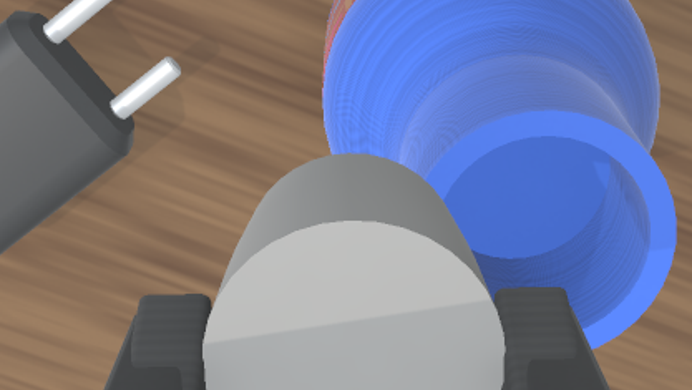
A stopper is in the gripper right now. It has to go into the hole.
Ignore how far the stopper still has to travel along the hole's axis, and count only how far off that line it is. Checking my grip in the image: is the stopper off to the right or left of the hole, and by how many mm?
Left, 22.8 mm

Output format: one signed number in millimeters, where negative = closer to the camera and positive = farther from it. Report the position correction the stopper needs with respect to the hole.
9.6

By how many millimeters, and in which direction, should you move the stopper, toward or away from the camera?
9.6 mm away from the camera

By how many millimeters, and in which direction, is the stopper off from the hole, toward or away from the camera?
9.6 mm toward the camera
